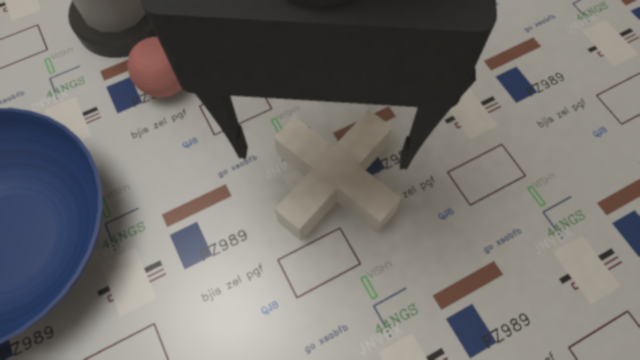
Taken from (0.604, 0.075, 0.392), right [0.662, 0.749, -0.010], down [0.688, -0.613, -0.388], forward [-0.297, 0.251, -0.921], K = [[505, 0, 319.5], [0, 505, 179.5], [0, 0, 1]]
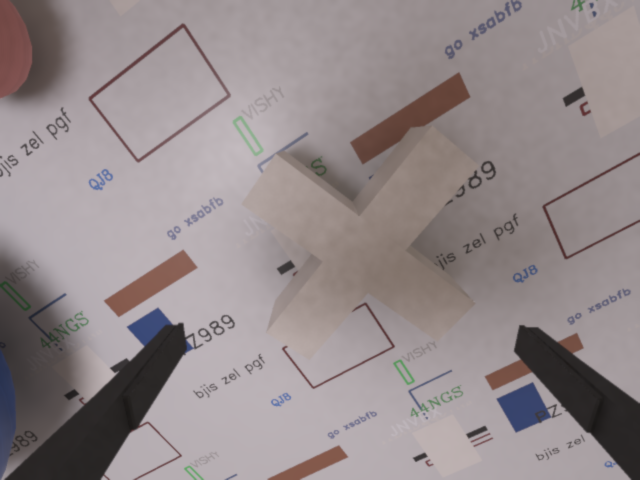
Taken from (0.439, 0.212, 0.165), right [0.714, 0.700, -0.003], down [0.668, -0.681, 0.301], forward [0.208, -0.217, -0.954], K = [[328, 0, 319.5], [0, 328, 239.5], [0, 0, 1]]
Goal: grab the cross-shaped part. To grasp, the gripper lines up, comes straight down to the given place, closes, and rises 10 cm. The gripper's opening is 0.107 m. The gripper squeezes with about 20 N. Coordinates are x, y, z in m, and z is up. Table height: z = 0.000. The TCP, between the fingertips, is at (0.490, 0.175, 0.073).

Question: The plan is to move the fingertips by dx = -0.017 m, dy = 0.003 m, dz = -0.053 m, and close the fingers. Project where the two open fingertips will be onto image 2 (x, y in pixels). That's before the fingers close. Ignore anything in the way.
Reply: (205, 244) and (434, 246)

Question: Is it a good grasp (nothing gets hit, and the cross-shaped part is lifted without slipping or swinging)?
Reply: Yes.
